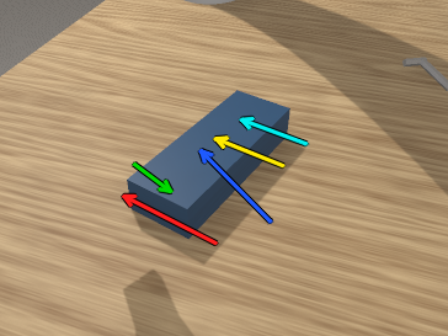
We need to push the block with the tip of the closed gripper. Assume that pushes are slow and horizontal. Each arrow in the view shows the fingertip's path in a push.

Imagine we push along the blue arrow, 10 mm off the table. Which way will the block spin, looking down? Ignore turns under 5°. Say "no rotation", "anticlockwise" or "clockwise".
clockwise
